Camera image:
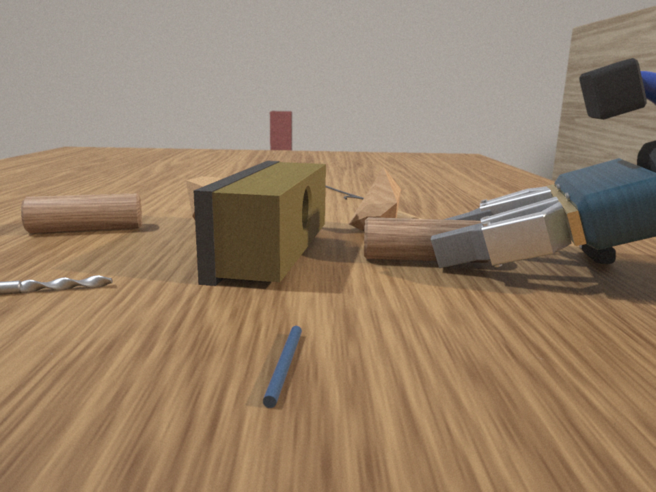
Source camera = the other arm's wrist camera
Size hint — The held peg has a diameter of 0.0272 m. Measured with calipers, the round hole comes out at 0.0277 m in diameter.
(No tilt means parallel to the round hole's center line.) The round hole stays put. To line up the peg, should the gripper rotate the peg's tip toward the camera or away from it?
Rotate the tip 5° away from the camera.

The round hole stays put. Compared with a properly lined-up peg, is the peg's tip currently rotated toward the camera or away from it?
The tip is rotated 5° toward the camera.

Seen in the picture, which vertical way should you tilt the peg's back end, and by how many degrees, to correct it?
Down, 2°

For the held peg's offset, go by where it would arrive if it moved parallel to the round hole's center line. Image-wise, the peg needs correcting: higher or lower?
Higher

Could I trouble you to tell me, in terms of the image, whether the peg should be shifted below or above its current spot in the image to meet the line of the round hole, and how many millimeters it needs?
Above, 16 mm

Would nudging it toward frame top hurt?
No
